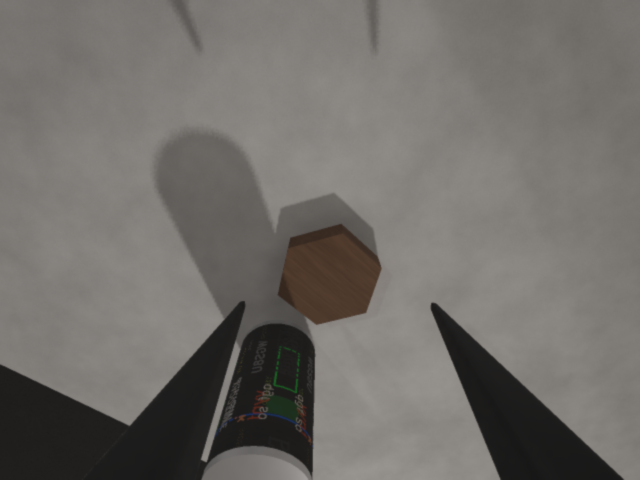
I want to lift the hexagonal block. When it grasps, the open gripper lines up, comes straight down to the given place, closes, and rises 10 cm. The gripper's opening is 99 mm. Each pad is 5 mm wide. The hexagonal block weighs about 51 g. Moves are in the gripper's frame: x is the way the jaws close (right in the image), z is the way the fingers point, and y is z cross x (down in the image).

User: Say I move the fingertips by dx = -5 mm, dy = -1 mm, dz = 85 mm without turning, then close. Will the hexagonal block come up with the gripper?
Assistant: No.

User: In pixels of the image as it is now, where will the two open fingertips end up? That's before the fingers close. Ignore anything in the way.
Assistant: [259, 237] and [392, 238]
